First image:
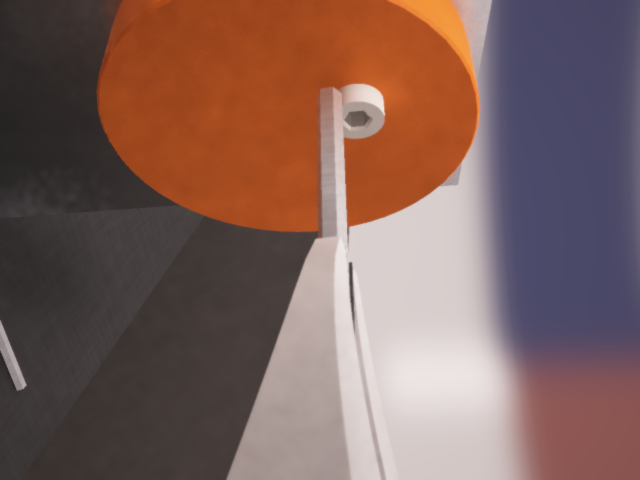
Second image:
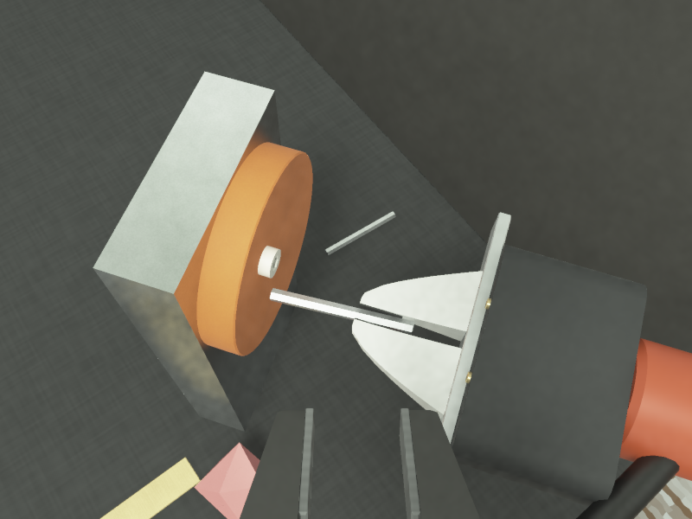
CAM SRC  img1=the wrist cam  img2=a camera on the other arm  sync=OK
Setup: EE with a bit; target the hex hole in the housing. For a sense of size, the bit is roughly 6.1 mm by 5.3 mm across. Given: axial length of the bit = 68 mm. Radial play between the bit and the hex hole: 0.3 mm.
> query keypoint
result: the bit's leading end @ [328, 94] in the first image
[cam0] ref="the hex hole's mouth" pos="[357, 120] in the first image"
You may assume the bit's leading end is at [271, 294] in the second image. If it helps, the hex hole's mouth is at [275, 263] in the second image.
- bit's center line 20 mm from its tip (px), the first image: [330, 166]
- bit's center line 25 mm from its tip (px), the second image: [322, 306]
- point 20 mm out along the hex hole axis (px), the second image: [315, 276]
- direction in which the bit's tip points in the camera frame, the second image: [-0.97, -0.22, 0.10]
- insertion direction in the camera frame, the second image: [-0.95, -0.29, 0.13]
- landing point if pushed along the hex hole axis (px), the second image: [266, 292]
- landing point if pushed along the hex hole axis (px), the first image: [328, 86]

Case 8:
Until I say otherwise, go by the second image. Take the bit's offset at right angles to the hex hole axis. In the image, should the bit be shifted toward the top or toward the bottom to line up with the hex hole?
Toward the top

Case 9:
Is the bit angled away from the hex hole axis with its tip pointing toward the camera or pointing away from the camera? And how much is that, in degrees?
toward, 1°

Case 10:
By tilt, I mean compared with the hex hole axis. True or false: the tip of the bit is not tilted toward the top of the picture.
True

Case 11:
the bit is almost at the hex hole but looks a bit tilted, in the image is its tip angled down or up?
its tip is angled down.

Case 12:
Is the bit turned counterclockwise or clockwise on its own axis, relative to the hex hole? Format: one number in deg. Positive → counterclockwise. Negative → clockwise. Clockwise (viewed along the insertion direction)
+6
